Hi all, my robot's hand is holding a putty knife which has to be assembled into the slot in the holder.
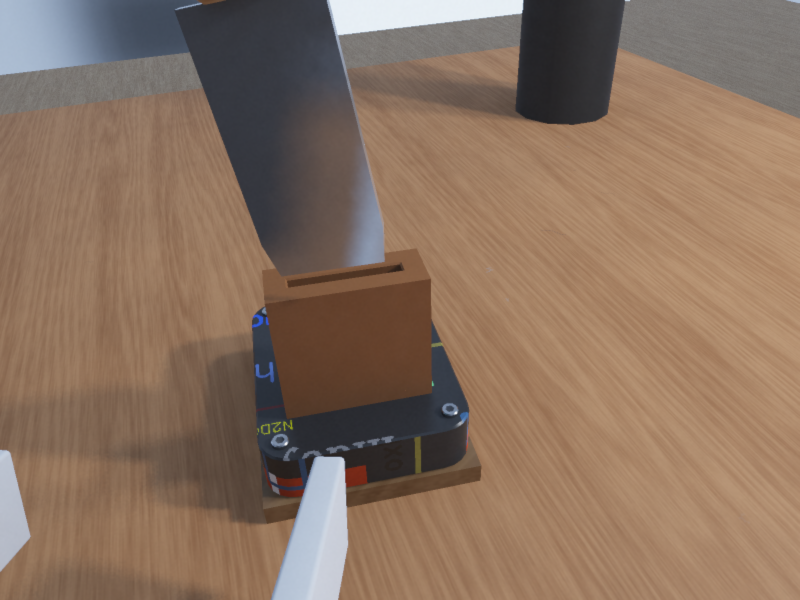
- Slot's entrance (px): (344, 274)
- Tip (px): (332, 268)
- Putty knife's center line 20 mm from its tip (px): (305, 180)
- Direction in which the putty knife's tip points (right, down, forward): [0.20, 0.82, 0.54]
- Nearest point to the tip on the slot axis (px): (341, 241)
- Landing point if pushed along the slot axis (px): (336, 302)

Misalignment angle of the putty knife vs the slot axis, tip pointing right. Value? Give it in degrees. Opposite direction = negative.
9

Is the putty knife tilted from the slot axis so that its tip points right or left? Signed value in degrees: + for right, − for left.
9

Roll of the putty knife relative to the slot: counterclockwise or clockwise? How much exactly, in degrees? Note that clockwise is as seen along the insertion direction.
16 degrees clockwise

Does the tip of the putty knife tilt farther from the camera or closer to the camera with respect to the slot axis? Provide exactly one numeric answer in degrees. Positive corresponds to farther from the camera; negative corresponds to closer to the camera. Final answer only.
-3

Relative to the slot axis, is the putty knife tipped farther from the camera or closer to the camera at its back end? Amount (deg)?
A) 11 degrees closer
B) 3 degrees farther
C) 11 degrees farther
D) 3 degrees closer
B

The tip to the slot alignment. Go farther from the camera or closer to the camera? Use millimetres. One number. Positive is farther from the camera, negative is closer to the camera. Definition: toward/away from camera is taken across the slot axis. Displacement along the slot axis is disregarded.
10.6

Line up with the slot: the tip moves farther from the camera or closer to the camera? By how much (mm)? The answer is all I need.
10.6 mm farther

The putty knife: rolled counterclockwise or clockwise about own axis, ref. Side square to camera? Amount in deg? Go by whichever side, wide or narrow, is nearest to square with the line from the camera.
18 degrees clockwise

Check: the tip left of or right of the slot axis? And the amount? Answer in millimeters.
2.6 mm left

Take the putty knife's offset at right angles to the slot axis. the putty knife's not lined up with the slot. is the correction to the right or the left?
to the right
